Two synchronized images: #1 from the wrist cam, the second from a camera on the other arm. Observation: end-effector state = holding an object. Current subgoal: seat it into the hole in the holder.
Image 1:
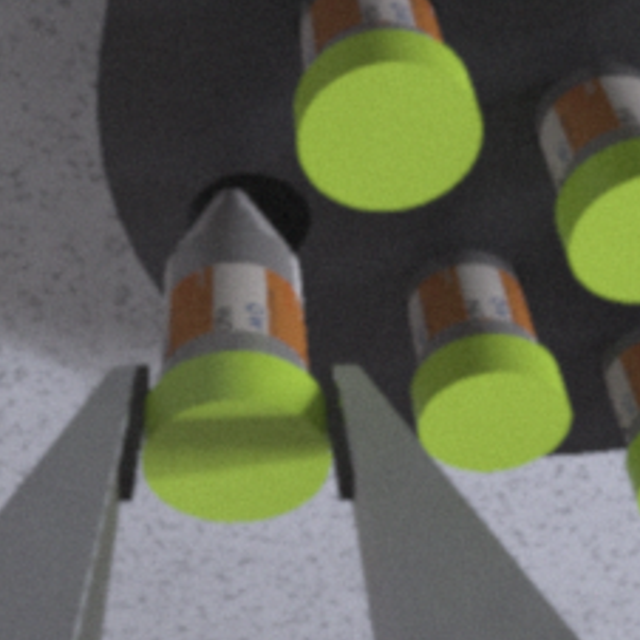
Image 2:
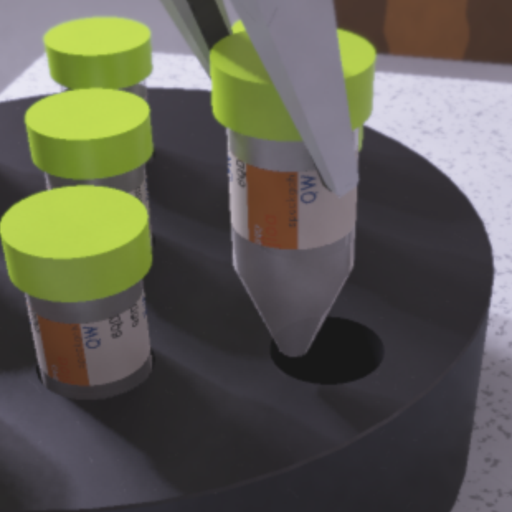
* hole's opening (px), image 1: [248, 221]
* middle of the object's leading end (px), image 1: [230, 201]
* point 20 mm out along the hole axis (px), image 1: [250, 285]
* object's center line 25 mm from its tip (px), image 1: [232, 285]
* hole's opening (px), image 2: [327, 349]
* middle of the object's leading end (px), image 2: [293, 348]
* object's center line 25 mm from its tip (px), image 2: [293, 250]
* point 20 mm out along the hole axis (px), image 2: [328, 276]
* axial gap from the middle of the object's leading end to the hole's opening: 6.9 mm
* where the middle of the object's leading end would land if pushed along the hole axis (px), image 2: [293, 372]
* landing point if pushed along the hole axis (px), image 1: [230, 180]
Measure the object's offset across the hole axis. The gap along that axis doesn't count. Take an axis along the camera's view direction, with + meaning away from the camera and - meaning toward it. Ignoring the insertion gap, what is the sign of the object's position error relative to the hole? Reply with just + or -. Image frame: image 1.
-
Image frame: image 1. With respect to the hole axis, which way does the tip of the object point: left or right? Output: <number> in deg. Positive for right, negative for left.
0
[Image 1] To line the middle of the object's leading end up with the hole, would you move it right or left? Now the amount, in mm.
3.7 mm right
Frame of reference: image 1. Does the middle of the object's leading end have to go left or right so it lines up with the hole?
right
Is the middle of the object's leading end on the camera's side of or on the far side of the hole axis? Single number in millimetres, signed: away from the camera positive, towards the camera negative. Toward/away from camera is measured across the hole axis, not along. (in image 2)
-9.2
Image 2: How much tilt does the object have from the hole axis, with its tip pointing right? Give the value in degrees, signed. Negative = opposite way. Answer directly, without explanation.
0
